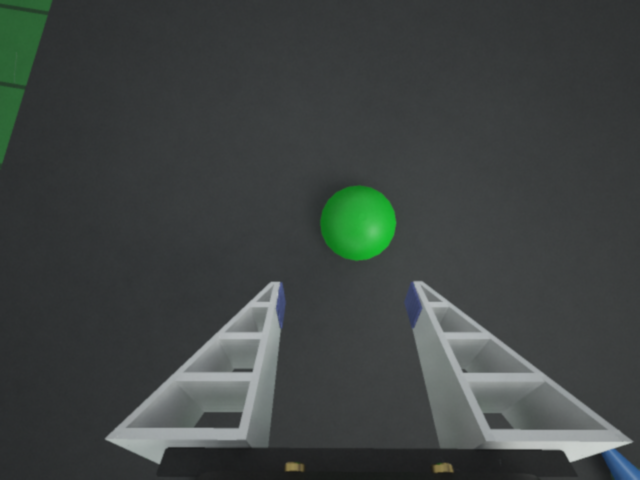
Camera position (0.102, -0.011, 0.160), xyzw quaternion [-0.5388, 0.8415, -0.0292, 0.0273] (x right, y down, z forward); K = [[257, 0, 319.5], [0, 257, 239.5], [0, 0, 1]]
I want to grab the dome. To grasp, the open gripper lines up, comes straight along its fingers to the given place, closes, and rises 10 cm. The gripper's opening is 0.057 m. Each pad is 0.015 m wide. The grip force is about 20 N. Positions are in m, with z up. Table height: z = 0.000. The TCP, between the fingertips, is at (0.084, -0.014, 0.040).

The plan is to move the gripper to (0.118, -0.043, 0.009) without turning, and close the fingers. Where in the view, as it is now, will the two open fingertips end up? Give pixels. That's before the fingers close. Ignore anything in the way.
(312, 213) and (408, 212)

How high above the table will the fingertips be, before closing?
0.009 m

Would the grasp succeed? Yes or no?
Yes
